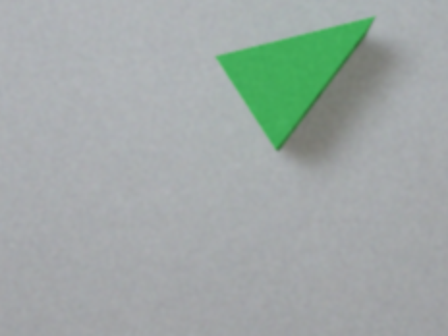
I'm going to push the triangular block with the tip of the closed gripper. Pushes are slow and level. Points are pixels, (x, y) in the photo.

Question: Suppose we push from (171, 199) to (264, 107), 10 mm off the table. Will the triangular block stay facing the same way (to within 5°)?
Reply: Yes
